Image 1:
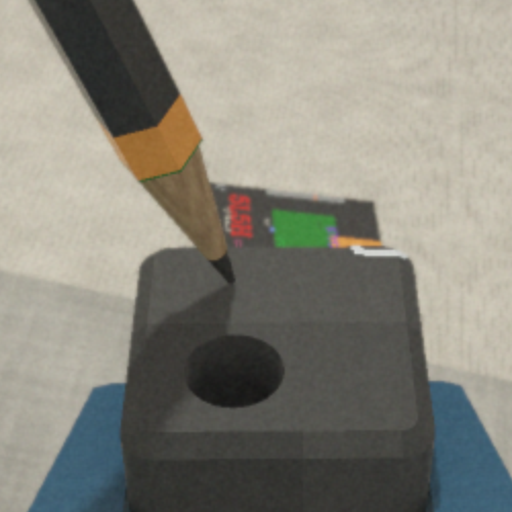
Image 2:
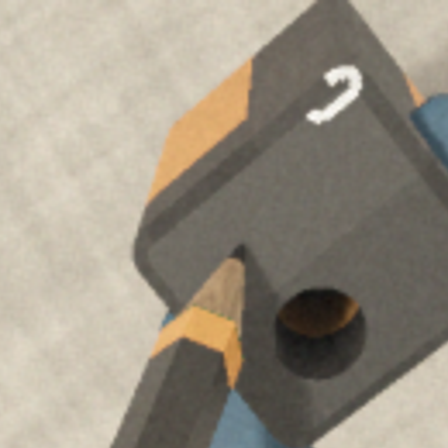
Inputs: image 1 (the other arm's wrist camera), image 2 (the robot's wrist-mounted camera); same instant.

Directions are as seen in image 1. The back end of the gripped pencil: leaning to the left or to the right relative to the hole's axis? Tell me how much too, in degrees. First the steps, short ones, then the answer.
Leading end at (231, 280)
30 mm back along its center line: (132, 95)
If it were straight, that would be at (223, 63)
The difference has a component of 91.9 px to the left
At about 9.9 px/mm, that's 91.9 / 9.9 = 9.3 mm
Its back end leans asin(9.3 / 30) = 18° that way, so its leading end points to the right
Answer: left, 18 deg

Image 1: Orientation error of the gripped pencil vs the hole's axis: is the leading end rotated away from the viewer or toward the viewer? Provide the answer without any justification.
away

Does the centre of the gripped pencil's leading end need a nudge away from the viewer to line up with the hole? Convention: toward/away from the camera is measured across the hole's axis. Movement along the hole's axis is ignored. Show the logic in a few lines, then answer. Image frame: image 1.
Image 1: leading end at (231, 280), hole at (234, 370)
Image 2: leading end at (241, 247), hole at (319, 334)
Let g be the gap along the axis, d the offset away from image 1's camera, and s the offset to the right in image 1
s ≈ 0.1 mm
In image 1 it looks 10.5 mm out along the axis: 0.69 g + 0.73 d = 10.5
In image 2 it looks -10.7 mm out along the axis: 0.24 g - 0.78 d - 0.58 s = -10.7
Solving: g = 0.6 mm, d = 13.8 mm
Answer: no

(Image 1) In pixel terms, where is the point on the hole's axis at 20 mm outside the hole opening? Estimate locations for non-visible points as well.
(228, 231)

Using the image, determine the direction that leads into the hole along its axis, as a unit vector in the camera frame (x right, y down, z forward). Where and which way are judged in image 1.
[0.00, 0.75, 0.66]

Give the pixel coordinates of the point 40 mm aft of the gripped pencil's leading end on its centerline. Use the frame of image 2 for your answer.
(166, 432)

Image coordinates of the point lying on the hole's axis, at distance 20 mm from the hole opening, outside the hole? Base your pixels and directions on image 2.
(321, 378)

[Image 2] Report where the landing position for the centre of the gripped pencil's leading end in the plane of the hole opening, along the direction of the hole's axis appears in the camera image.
(242, 246)

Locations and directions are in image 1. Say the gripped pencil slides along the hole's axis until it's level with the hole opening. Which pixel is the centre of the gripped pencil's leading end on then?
(231, 284)
